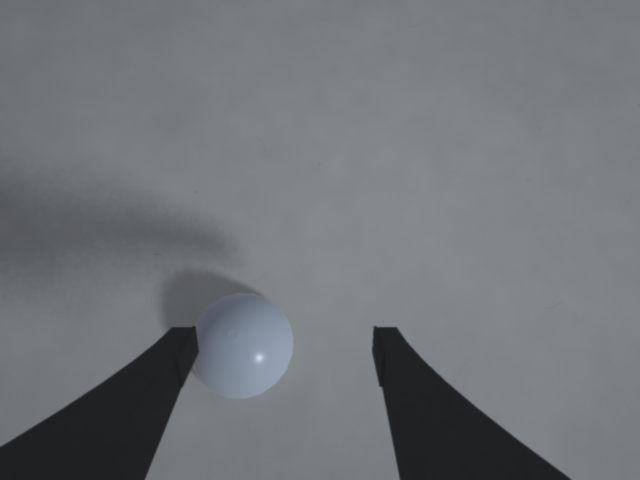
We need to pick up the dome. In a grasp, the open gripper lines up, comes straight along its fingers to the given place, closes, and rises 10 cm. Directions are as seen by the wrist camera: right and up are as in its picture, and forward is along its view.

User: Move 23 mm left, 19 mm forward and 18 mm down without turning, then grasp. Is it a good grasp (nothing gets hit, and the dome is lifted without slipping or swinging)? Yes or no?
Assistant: No
